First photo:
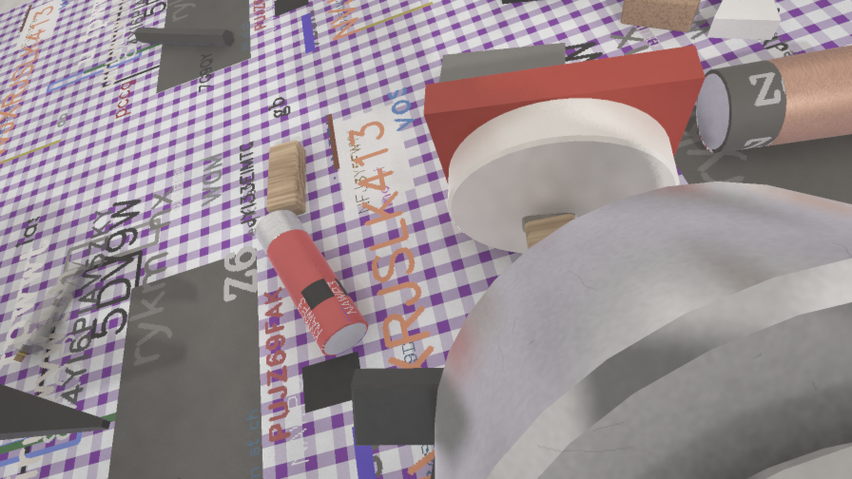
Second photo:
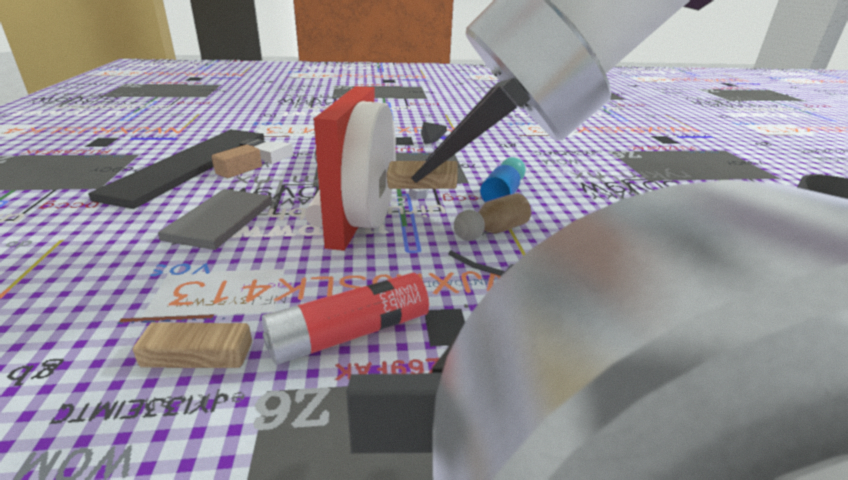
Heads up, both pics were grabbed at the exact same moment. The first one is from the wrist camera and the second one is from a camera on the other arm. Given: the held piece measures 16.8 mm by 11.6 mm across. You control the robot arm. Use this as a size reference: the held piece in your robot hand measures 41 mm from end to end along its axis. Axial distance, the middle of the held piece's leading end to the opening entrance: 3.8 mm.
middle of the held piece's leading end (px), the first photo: (550, 224)
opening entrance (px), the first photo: (548, 223)
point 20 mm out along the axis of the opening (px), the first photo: (553, 274)
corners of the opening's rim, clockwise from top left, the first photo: (521, 216), (577, 212), (575, 230), (523, 234)
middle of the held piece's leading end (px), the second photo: (388, 174)
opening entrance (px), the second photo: (382, 183)
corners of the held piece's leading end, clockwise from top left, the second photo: (389, 162), (390, 175), (387, 187), (386, 173)
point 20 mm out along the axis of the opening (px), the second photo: (414, 186)
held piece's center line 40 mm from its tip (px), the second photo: (455, 174)
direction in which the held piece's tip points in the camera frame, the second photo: [-1.00, -0.01, 0.09]
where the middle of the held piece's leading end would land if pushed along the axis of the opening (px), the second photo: (382, 174)
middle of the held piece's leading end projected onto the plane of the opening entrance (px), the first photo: (549, 214)
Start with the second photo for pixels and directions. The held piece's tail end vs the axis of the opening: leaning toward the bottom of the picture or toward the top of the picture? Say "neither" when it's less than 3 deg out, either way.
up
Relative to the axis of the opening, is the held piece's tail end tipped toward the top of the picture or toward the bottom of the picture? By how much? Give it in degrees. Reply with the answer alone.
up, 5 deg
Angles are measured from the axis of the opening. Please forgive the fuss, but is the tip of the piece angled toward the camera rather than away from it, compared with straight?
Yes
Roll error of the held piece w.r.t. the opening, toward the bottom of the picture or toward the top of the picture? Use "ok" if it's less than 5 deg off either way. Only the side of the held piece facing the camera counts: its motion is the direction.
down
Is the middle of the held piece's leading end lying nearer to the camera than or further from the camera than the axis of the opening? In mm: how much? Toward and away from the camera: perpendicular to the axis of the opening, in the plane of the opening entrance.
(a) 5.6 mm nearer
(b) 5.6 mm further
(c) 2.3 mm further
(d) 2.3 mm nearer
d
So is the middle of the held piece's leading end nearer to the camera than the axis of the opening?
yes
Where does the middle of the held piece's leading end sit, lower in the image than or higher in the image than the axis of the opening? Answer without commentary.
higher
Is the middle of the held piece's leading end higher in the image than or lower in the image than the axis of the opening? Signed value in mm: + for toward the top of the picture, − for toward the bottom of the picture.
5.9
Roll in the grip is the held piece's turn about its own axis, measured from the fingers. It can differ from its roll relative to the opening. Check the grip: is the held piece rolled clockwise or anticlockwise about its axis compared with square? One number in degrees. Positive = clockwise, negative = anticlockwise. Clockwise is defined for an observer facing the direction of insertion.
-19
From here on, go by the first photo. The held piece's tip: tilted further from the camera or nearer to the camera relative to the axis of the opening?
further
